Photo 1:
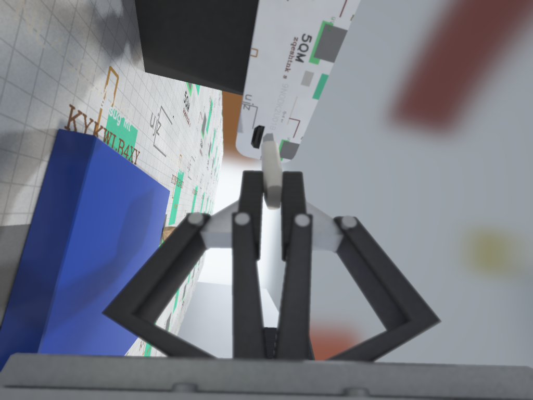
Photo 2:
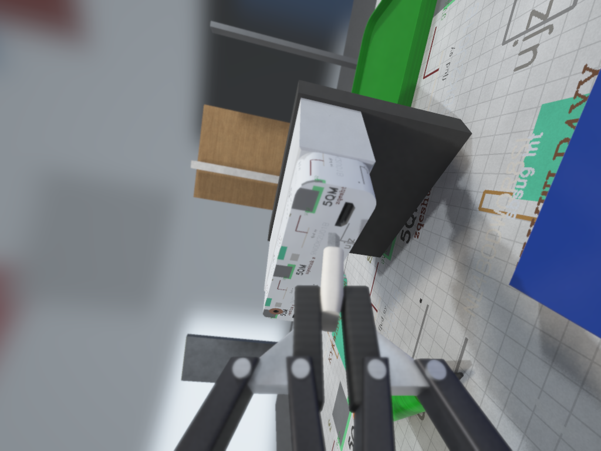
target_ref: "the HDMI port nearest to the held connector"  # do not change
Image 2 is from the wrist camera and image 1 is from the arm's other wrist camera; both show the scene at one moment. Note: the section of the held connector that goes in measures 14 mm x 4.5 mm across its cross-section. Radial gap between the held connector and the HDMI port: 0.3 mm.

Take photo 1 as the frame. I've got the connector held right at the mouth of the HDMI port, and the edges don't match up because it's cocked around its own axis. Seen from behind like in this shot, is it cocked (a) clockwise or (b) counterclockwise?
b

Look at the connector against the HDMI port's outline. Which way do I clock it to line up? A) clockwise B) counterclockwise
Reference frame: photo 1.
A

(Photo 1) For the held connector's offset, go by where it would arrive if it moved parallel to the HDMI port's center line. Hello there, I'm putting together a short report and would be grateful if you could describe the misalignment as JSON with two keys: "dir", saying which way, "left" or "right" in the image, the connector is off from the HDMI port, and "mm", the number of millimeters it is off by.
{"dir": "right", "mm": 5.4}

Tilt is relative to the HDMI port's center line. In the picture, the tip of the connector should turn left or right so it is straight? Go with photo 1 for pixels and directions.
right

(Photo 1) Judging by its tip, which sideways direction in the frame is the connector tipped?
Left

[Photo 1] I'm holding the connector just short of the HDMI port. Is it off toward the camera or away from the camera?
It's off toward the camera.

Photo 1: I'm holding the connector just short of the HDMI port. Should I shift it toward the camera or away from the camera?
I should shift it away from the camera.

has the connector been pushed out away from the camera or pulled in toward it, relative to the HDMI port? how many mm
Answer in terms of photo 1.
pulled in toward the camera, 4.5 mm
